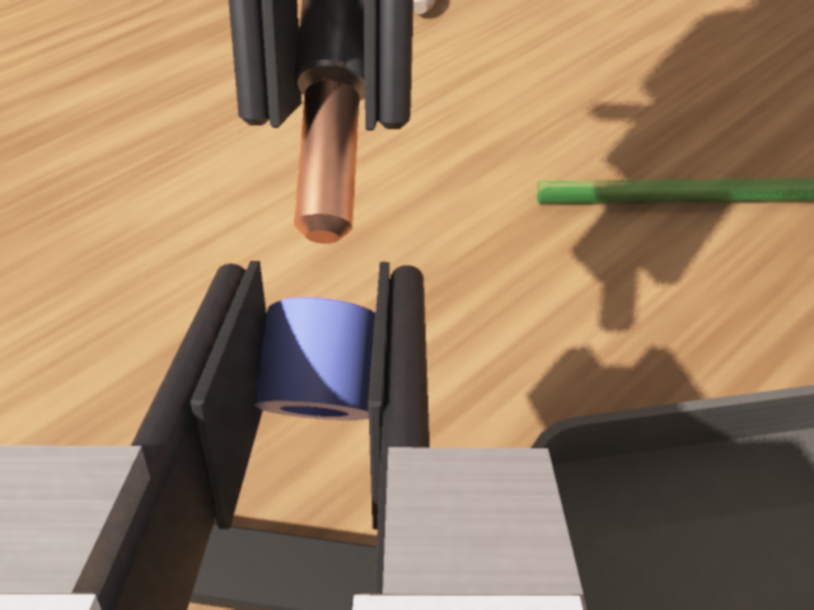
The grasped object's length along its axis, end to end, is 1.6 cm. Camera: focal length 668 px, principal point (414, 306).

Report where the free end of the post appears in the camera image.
(322, 237)

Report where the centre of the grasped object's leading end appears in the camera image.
(325, 314)

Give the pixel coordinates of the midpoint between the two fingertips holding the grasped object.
(324, 318)

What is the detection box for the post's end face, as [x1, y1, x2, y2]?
[305, 230, 339, 243]

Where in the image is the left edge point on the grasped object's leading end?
(267, 308)

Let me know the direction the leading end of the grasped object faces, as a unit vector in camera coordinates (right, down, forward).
[0.07, -0.95, 0.30]

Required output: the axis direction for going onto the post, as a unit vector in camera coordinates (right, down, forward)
[0.02, -0.96, 0.29]

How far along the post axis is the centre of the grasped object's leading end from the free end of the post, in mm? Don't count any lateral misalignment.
11.6 mm

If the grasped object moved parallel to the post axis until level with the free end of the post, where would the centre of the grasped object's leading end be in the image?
(329, 247)

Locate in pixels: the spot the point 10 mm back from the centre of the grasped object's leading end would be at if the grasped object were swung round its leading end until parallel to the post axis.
(321, 376)

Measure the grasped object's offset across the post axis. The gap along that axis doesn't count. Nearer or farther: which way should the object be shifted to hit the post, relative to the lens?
Nearer

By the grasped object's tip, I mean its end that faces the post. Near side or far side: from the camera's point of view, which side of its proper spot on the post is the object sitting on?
Far side

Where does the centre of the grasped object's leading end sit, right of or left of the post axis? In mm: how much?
1.3 mm right

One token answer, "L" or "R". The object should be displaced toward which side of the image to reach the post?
L

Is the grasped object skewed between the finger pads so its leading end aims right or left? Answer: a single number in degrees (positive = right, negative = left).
4

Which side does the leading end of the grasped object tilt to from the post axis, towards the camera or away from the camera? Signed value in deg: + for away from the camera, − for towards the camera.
0

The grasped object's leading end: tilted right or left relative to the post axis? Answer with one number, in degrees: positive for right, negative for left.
3

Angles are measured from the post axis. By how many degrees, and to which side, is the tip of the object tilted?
3° to the right
